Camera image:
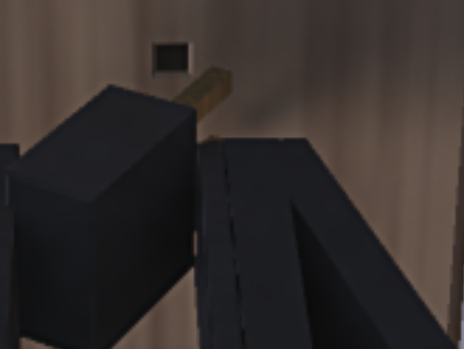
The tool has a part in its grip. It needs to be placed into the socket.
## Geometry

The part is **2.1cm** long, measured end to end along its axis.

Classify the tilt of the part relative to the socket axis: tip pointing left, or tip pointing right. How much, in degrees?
30 deg right
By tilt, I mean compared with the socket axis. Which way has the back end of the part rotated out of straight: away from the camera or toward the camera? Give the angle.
Toward the camera, 5°
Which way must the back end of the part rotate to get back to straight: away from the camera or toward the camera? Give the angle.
Away from the camera, 5°
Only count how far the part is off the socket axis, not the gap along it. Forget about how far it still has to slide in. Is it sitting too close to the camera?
No
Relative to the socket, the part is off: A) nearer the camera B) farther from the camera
B
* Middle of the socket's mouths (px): [172, 93]
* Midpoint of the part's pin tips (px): [221, 113]
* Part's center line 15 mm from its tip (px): [103, 219]
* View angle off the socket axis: 30 deg
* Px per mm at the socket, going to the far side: 13.2
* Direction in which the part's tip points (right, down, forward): [0.51, -0.35, 0.79]
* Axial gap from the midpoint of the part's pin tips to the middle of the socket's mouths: 1.6 mm
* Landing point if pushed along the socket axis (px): [219, 101]
